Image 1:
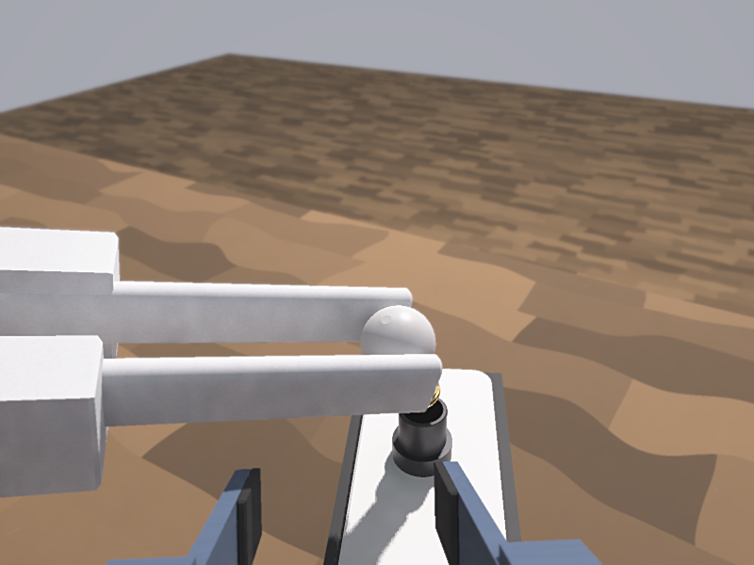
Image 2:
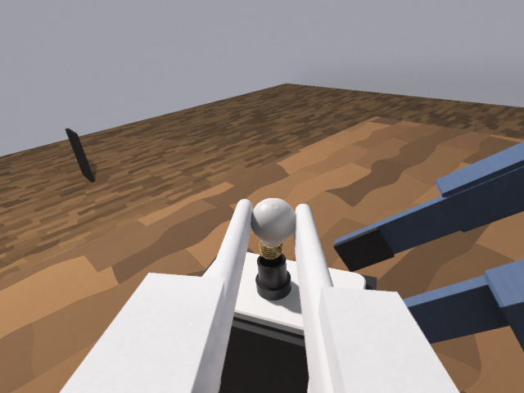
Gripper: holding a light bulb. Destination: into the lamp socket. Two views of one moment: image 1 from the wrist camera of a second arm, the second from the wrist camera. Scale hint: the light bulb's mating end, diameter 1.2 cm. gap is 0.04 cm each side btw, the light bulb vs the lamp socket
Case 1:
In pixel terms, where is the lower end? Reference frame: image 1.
(422, 393)
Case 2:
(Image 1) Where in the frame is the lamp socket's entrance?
(422, 408)
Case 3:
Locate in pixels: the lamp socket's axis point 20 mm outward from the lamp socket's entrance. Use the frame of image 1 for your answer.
(423, 358)
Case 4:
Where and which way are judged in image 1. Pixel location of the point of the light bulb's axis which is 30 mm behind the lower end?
(392, 332)
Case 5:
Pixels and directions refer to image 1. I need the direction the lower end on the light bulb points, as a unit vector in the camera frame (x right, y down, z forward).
[0.32, 0.68, 0.66]
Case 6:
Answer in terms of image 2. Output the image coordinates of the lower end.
(270, 250)
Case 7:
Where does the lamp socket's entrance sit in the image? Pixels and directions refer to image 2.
(271, 259)
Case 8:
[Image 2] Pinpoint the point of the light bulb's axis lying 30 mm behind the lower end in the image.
(273, 214)
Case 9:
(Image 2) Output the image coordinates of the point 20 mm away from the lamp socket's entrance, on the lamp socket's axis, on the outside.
(268, 227)
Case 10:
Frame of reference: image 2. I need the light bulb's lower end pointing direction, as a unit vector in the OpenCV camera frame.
[-0.05, 0.66, 0.75]
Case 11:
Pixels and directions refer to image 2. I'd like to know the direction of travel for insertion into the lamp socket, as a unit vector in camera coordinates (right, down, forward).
[0.08, 0.88, 0.48]
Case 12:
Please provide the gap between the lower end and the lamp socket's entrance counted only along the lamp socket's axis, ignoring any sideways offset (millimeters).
6.3 mm
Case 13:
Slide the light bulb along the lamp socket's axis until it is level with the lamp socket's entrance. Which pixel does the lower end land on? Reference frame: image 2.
(271, 259)
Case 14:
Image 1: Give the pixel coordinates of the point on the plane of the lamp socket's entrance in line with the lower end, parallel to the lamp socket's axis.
(422, 408)
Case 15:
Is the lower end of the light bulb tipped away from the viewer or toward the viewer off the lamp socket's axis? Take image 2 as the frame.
Away
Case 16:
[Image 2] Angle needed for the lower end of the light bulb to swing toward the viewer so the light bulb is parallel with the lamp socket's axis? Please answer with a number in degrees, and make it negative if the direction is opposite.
21
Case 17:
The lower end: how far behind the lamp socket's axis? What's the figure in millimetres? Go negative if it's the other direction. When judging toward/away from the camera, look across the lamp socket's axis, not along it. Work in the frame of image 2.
-0.1
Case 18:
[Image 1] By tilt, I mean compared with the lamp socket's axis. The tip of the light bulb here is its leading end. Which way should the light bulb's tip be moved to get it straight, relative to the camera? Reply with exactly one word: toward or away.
toward
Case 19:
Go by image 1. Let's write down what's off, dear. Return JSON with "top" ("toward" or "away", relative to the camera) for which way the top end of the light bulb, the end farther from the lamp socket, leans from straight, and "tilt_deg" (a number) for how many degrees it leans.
{"top": "toward", "tilt_deg": 14}
